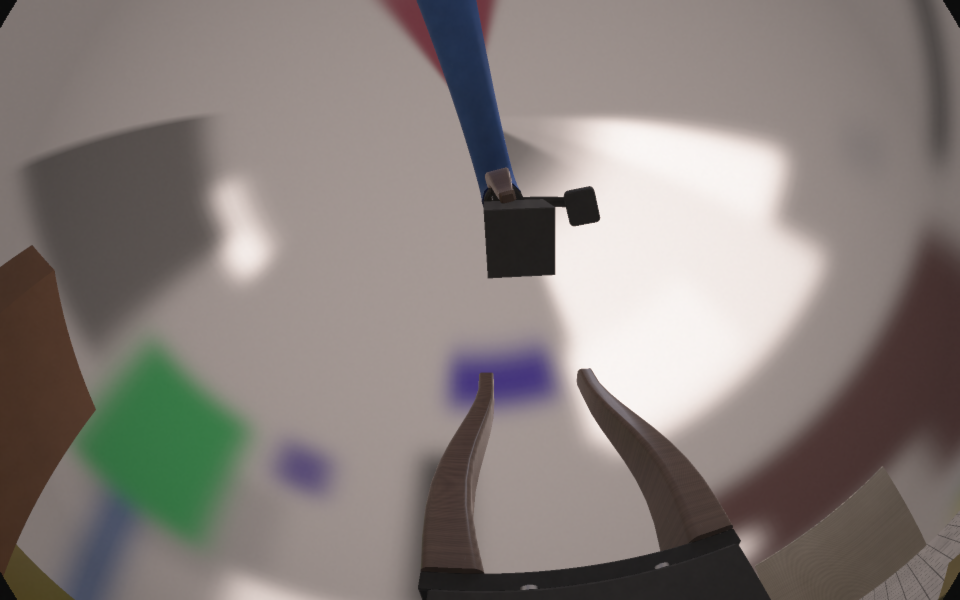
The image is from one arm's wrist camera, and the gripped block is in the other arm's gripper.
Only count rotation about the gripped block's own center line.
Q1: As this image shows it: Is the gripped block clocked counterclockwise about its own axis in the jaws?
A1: no
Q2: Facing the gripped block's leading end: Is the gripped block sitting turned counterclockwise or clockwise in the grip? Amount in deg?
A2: clockwise, 12°
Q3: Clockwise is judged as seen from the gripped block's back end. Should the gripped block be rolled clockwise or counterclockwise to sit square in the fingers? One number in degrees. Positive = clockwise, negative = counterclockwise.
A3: 12
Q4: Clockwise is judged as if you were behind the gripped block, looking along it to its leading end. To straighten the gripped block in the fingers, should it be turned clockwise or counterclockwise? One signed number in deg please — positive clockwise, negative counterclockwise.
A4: 12
